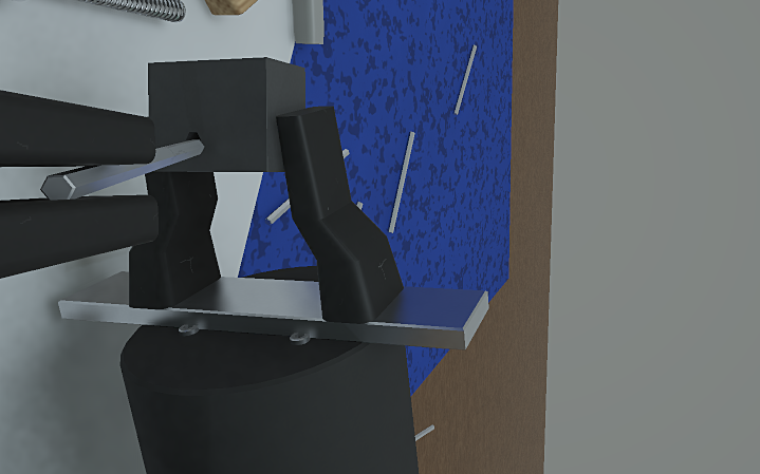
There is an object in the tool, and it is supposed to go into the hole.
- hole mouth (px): (193, 139)
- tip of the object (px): (195, 147)
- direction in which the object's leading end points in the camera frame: [-0.25, -0.13, 0.96]
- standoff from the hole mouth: 2 mm
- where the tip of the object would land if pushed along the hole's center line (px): (203, 147)
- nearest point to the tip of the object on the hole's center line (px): (185, 139)
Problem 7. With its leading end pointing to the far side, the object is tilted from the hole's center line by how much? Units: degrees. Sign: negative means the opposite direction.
29
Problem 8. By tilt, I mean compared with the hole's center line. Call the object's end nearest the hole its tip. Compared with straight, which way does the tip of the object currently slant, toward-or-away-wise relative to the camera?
Away from the camera
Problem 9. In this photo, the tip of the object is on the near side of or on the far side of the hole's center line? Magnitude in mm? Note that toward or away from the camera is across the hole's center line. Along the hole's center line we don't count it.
near side, 3 mm
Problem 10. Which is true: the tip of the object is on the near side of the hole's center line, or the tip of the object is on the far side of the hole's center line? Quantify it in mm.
near side, 3 mm
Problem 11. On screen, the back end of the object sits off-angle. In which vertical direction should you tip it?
Up
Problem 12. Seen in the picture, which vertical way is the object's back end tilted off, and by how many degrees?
Down, 5°
